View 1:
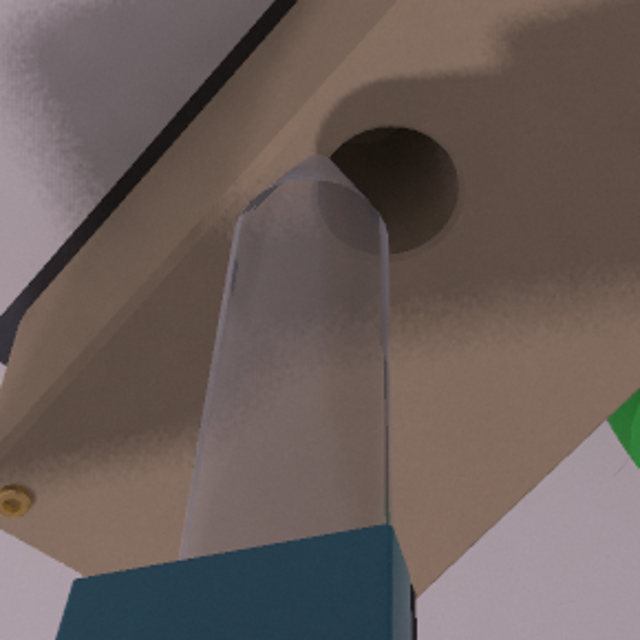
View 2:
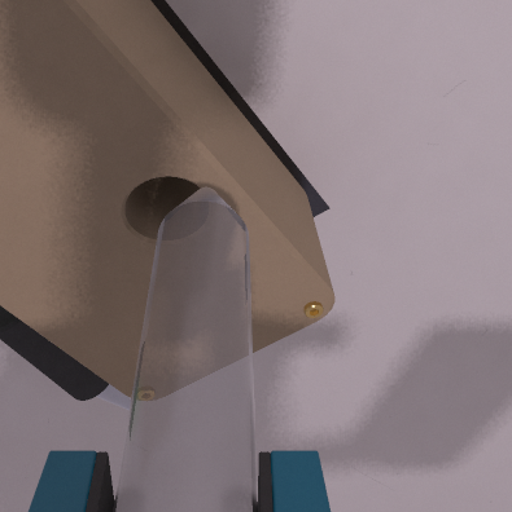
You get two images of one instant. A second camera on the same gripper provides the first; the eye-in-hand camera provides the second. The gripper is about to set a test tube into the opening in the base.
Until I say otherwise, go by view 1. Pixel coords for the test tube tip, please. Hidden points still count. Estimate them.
(316, 169)
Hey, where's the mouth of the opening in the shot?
(389, 194)
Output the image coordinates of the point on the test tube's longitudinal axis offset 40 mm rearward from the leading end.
(295, 455)
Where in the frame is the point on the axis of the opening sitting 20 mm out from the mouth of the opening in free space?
(414, 289)
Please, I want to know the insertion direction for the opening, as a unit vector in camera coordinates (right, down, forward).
[-0.11, -0.38, 0.92]
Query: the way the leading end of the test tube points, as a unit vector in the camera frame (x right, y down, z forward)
[0.00, -0.50, 0.87]
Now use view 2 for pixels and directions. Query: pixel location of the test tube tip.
(206, 196)
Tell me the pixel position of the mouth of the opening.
(167, 211)
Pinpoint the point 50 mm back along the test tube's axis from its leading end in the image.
(191, 425)
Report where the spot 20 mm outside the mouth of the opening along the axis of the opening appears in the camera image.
(170, 292)
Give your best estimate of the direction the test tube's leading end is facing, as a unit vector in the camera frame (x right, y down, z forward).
[0.00, -0.50, 0.87]
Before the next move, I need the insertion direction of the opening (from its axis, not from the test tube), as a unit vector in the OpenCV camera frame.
[-0.10, -0.61, 0.79]
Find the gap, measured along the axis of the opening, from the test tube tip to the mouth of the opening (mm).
3.8 mm
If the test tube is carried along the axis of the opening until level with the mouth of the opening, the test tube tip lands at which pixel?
(204, 182)
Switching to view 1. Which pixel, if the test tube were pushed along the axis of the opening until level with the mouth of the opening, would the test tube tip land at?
(314, 154)
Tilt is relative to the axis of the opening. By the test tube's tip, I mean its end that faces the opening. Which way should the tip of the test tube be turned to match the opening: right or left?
Left
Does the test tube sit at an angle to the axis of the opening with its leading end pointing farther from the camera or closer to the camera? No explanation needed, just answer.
closer
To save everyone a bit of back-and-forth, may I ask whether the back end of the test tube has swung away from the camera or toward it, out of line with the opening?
Away
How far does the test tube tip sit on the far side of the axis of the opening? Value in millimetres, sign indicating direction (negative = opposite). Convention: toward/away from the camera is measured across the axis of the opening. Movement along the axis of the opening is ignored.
-6.5
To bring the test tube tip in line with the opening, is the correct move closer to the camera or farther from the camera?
farther
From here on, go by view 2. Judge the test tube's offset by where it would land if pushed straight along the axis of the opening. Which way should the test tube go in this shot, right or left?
It should go left.
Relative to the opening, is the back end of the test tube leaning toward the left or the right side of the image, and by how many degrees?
Toward the left side, 5 degrees
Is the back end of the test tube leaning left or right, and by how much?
Left, 5°
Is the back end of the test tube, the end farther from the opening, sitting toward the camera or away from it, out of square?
Toward the camera
